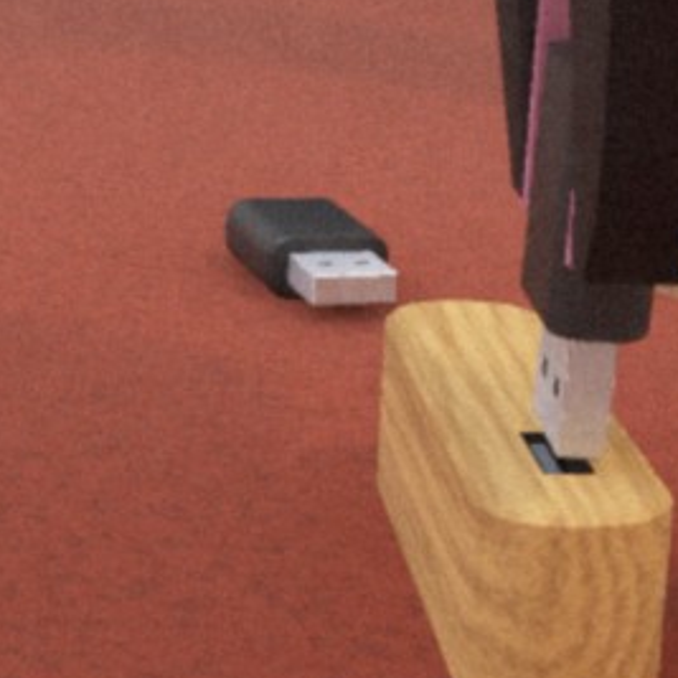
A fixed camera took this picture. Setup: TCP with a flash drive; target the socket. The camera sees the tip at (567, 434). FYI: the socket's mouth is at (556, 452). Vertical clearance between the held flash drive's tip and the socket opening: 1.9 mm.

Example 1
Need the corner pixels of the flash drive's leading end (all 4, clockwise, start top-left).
(531, 411), (577, 412), (605, 459), (556, 458)
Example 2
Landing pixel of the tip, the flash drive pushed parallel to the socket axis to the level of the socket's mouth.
(566, 454)
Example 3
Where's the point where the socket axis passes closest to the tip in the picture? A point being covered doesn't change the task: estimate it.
(558, 433)
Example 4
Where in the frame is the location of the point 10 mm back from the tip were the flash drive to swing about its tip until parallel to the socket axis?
(575, 332)
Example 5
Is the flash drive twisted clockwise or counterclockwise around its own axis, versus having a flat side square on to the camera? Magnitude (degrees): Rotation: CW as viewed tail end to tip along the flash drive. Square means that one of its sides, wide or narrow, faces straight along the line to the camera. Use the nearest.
14° counterclockwise
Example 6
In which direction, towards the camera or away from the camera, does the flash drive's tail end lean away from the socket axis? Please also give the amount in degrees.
2° towards
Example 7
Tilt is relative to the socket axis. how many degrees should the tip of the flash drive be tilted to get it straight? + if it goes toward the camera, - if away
+2°
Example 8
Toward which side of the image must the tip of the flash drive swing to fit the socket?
Right
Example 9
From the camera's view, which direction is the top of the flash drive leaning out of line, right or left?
Right
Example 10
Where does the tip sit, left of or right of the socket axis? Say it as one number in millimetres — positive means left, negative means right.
-0.9
